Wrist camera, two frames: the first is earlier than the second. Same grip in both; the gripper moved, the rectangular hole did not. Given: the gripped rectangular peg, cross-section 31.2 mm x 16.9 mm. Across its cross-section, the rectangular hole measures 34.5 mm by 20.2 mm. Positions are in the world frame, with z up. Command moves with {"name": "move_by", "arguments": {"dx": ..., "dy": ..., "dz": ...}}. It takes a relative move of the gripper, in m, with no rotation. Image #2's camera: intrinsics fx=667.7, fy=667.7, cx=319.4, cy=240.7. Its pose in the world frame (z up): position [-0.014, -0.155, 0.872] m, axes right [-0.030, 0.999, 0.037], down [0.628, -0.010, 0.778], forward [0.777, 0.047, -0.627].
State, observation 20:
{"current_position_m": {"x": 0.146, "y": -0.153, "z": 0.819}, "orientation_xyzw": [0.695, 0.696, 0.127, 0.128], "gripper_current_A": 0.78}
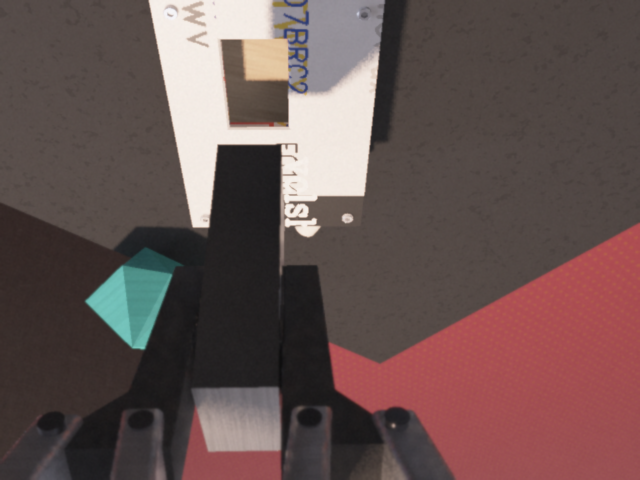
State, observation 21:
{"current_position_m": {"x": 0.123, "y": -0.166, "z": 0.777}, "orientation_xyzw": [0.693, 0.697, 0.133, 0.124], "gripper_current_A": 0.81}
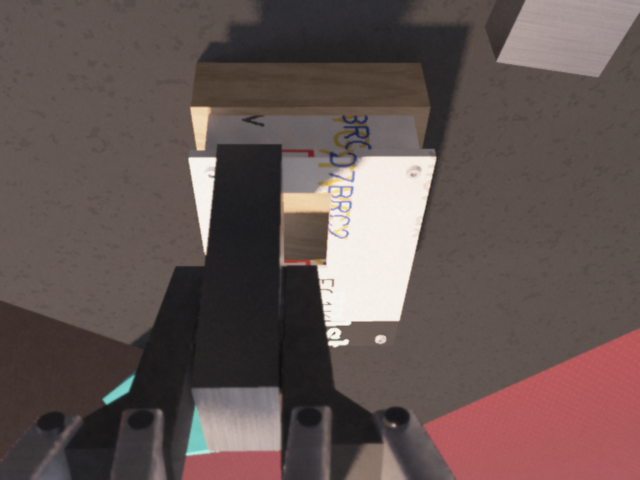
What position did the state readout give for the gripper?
{"x": 0.123, "y": -0.166, "z": 0.777}
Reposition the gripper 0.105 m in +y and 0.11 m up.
{"name": "move_by", "arguments": {"dx": 0.000, "dy": 0.105, "dz": 0.110}}
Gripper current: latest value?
0.81 A
